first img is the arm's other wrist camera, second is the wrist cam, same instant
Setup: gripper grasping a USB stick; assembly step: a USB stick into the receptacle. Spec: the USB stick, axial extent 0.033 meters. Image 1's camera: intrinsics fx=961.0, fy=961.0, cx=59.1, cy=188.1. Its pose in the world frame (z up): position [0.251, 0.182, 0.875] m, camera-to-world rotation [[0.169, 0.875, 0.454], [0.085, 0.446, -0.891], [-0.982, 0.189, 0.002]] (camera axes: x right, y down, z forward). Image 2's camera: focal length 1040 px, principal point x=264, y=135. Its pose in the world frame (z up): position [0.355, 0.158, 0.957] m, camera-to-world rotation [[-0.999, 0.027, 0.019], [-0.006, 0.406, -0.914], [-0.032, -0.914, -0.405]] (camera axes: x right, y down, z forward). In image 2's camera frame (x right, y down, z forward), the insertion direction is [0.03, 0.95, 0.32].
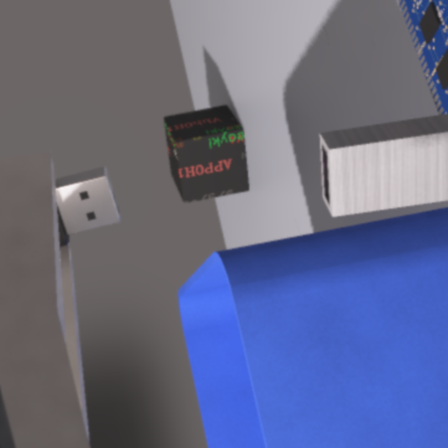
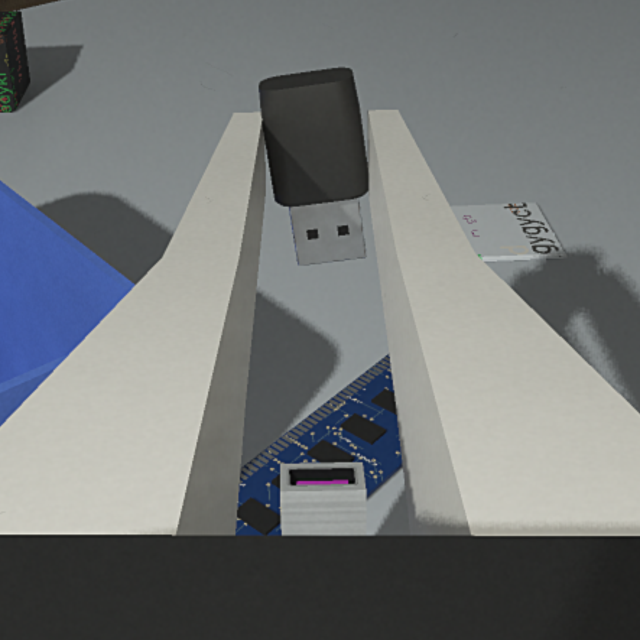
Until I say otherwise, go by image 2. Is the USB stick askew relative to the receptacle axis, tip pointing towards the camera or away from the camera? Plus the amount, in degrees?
towards, 1°

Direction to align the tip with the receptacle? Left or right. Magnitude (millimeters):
left, 2.4 mm

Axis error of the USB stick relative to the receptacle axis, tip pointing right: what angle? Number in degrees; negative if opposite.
7

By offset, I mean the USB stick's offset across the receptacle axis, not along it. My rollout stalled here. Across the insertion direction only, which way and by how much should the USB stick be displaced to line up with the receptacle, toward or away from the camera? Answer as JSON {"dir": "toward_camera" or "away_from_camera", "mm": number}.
{"dir": "toward_camera", "mm": 1.1}

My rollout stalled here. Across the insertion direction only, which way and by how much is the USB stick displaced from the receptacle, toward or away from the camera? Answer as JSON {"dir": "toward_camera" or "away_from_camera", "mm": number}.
{"dir": "away_from_camera", "mm": 1.1}
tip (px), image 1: x=113, y=194
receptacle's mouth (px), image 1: x=326, y=174
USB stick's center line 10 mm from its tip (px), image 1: x=68, y=205
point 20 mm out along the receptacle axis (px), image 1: x=230, y=188
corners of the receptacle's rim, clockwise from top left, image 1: x=322, y=143, x=327, y=153, x=330, y=205, x=324, y=195
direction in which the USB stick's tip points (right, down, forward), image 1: [0.96, -0.25, -0.15]
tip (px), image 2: x=332, y=257
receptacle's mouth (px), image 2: x=322, y=476
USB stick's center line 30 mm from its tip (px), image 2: x=307, y=93
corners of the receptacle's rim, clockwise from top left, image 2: x=289, y=469, x=353, y=467, x=355, y=484, x=289, y=485
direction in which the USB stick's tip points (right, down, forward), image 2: [0.15, 0.94, 0.30]
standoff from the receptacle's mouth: 44.7 mm
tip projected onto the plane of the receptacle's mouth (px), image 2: x=334, y=473
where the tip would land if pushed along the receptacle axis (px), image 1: x=324, y=162

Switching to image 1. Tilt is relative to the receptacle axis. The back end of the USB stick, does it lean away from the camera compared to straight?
Yes

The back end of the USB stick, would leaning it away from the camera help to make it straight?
No

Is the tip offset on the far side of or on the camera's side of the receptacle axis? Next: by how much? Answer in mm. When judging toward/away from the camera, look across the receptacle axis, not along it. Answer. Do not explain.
camera's side, 0.3 mm
